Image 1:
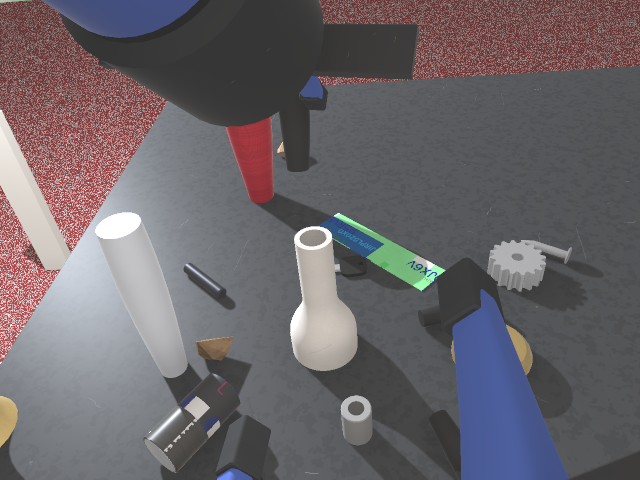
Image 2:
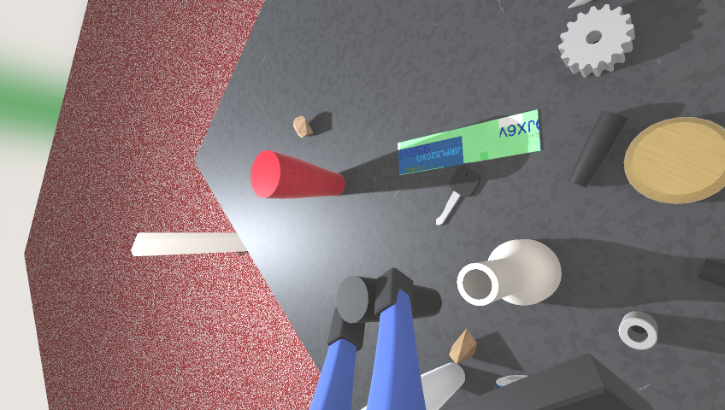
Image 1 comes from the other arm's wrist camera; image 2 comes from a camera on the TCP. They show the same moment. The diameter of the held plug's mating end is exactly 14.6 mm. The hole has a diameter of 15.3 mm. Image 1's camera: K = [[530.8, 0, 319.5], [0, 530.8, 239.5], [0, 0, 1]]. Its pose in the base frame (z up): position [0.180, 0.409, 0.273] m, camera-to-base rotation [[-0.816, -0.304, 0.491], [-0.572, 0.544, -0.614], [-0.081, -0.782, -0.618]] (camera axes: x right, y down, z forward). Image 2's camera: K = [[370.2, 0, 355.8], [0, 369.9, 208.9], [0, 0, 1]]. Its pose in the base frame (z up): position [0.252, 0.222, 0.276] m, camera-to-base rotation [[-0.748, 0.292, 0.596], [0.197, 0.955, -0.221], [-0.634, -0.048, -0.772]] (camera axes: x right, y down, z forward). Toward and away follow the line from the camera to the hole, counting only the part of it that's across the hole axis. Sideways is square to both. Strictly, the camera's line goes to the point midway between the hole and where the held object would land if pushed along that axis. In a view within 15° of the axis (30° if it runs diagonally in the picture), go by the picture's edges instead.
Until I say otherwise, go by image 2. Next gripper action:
Tilt the held plug's tail end 11 degrees down in the image and 4 degrees towards the camera, pivoting on its leading end. Move the held plug 1.7 mm up in the image and 3.1 mm towards the camera. Then guide it straight in.
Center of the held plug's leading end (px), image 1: (298, 168)
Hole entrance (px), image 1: (313, 237)
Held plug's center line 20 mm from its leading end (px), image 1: (295, 129)
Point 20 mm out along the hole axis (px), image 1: (309, 208)
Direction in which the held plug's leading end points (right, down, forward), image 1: [0.05, 0.89, 0.46]
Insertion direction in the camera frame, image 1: [0.08, 0.78, 0.62]
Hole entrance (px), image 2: (476, 284)
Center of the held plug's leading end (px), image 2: (430, 302)
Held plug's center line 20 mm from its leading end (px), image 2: (399, 300)
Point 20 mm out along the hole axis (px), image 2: (460, 288)
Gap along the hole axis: 45.2 mm
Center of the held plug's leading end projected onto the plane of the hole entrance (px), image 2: (472, 289)
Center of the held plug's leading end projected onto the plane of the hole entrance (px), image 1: (306, 238)
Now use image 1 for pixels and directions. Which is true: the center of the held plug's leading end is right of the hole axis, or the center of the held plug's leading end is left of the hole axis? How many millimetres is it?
3.6 mm left
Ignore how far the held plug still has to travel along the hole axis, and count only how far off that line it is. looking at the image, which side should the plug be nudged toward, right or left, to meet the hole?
right
